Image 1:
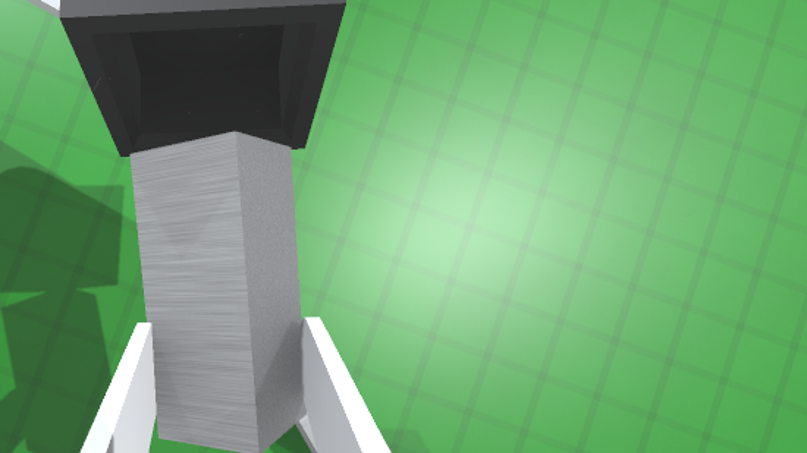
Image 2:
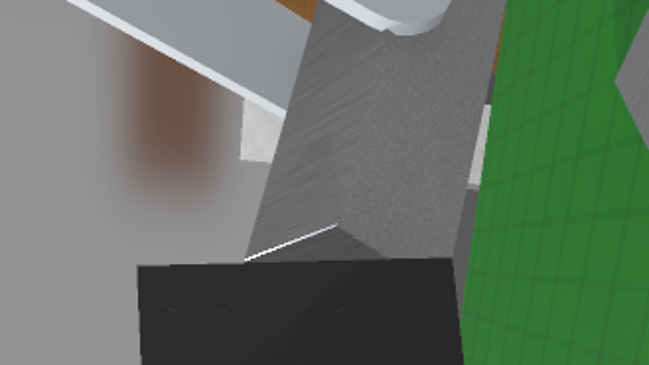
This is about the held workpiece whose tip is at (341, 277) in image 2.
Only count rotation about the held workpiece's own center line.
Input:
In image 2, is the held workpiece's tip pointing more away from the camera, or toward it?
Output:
Toward

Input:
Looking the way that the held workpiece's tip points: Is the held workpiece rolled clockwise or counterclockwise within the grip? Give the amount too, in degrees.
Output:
Counterclockwise, 31°

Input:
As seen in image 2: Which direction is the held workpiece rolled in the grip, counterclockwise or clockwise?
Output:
Clockwise

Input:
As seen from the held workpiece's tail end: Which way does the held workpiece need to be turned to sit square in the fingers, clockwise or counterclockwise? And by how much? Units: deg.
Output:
Clockwise, 31°
